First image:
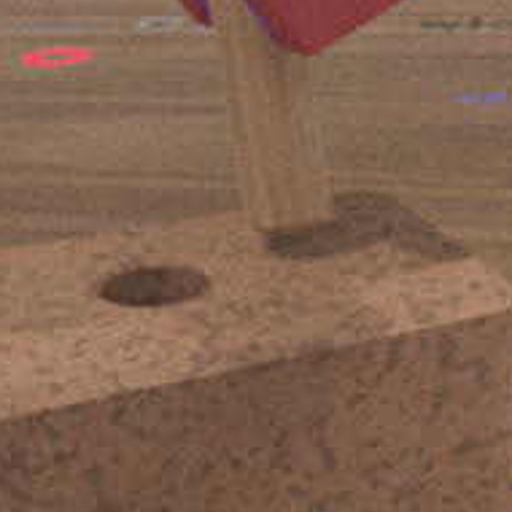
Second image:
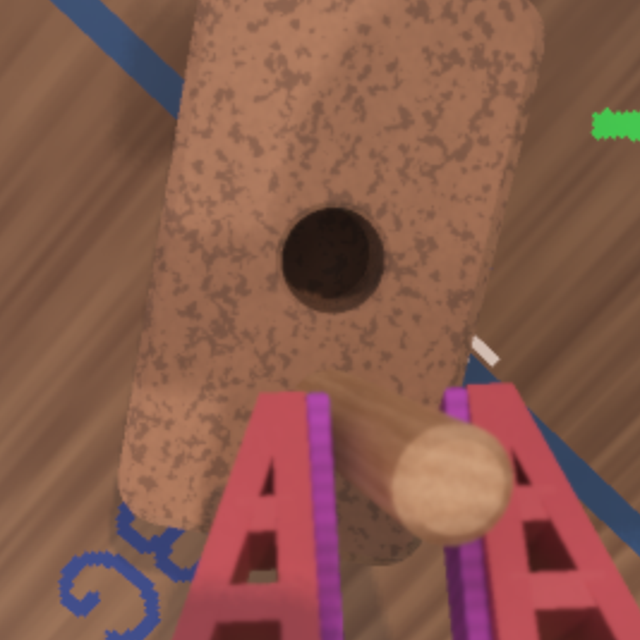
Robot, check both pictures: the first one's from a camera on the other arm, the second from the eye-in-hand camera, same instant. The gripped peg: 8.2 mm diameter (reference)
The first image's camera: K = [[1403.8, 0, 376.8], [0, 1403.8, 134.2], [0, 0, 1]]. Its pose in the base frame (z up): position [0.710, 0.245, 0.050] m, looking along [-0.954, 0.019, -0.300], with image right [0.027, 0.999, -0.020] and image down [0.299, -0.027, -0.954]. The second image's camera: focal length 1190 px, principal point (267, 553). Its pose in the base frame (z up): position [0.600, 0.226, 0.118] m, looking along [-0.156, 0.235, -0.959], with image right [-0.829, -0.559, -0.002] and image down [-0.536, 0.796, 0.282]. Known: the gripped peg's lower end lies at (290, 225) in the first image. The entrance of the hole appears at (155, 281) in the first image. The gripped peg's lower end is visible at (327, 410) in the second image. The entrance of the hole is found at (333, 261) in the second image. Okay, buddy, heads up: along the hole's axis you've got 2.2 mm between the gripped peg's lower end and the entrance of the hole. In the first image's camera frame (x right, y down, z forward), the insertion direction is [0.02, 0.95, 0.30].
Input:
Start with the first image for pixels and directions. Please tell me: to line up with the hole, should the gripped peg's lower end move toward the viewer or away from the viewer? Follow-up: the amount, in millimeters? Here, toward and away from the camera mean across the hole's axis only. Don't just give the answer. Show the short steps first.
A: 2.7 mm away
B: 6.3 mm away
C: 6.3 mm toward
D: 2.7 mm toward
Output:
Tip at (290, 225), hole at (155, 281)
Gap along the axis ≈ 2.2 mm
Pushed straight in, it lands at (291, 246)
Its miss has a component of 25.9 px away from the viewer
Scale that way ≈ 4.1 px/mm
Offset = 25.9 / 4.1 = 6.3 mm
=> C

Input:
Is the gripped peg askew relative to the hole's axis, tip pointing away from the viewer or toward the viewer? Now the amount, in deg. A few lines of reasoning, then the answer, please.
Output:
If it were straight, the gripped peg would be seen about 69° from end-on
It's seen about 76° from end-on
Its rear end leans 76 - 69 = 7° away from the viewer, so its tip points toward the viewer
=> 7 degrees toward

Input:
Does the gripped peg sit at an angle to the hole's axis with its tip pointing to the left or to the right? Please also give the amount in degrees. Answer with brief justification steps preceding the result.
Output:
Tip at (290, 225)
10 mm back along its center line: (274, 123)
If it were straight, that would be at (286, 124)
The difference has a component of 12.0 px to the left
At about 10.69 px/mm, that's 12.0 / 10.69 = 1.1 mm
Its rear end leans asin(1.1 / 10) = 6° that way, so its tip points to the right
=> 6 degrees right
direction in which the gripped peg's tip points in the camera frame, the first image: [0.15, 0.97, 0.20]
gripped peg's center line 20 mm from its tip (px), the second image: (376, 439)
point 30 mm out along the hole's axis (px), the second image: (354, 280)
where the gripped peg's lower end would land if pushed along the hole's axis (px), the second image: (326, 406)

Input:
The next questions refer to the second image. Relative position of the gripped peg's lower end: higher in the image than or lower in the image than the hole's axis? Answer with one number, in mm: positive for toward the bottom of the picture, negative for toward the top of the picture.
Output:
14.2
